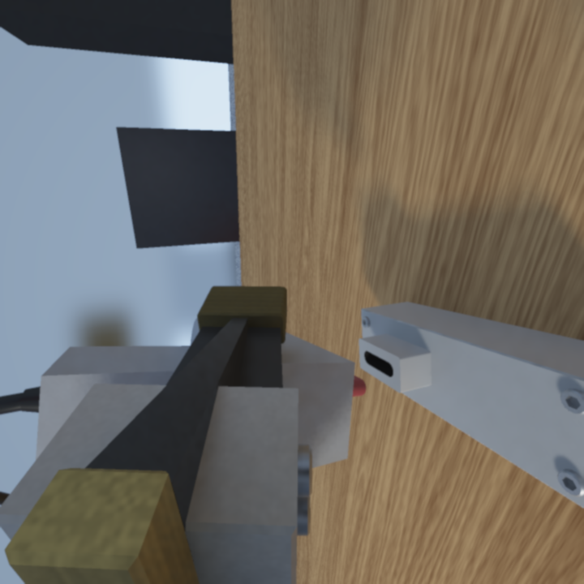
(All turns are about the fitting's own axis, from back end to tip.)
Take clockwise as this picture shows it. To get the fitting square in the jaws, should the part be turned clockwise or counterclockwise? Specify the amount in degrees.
Clockwise, 23°

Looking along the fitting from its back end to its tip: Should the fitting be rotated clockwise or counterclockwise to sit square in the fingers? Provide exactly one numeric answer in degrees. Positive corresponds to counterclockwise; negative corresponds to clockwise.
-23

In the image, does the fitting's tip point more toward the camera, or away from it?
Away

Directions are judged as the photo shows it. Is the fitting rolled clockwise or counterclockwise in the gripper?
Counterclockwise
